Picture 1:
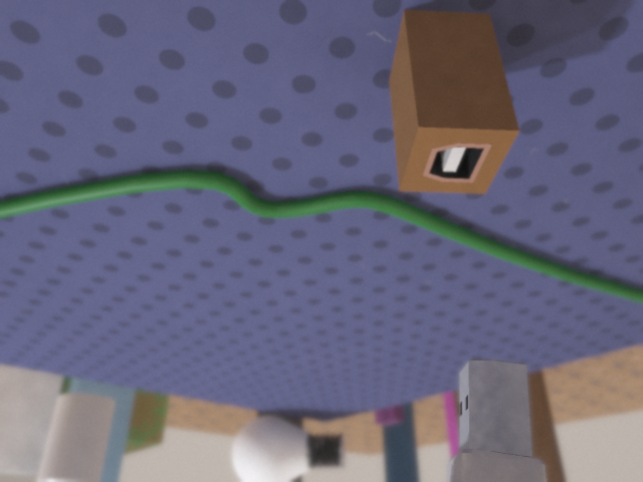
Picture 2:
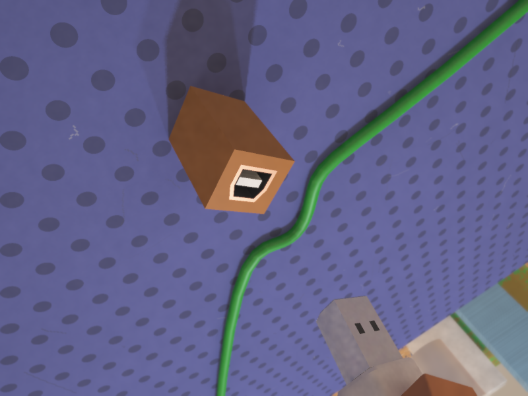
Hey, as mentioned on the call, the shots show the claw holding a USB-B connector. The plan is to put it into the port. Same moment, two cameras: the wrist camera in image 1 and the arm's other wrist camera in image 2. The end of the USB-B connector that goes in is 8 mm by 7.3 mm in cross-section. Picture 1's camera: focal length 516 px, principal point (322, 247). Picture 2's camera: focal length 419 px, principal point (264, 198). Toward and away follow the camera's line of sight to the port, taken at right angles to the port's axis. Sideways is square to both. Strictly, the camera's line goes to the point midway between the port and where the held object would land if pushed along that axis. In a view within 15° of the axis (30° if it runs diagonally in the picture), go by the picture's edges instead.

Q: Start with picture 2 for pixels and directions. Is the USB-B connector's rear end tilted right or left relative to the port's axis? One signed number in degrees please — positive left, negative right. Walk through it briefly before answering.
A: Tip at (338, 308)
10 mm back along its center line: (367, 362)
If it were straight, that would be at (372, 358)
The difference has a component of 6.9 px left
At about 6.24 px/mm, that's 6.9 / 6.24 = 1.1 mm
Its rear end leans asin(1.1 / 10) = 6° that way, so its tip points right
Answer: 6
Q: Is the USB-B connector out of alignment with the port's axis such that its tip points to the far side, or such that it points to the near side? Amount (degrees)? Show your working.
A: If it were straight, the USB-B connector would be seen about 67° from end-on
It's seen about 72° from end-on
Its rear end leans 72 - 67 = 5° to the far side, so its tip points to the near side
Answer: Near side, 5°
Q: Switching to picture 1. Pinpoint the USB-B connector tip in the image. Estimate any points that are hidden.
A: (490, 368)
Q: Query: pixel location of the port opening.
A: (454, 163)
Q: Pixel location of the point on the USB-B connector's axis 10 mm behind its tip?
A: (492, 443)
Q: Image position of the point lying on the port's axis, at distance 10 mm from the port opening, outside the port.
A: (462, 211)
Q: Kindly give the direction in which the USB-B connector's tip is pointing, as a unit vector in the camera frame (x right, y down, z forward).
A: [0.14, -0.85, 0.50]
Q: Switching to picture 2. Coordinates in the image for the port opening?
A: (250, 184)
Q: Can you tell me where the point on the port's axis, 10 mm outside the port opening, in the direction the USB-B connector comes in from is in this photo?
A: (269, 212)
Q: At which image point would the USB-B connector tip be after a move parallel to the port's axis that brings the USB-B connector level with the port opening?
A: (253, 183)
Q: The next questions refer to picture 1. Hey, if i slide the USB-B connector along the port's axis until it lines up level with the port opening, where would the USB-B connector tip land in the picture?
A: (456, 165)
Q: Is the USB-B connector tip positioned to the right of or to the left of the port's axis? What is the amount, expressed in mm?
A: Right, 0.2 mm
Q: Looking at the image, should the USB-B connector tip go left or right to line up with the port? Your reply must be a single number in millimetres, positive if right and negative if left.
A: -0.2
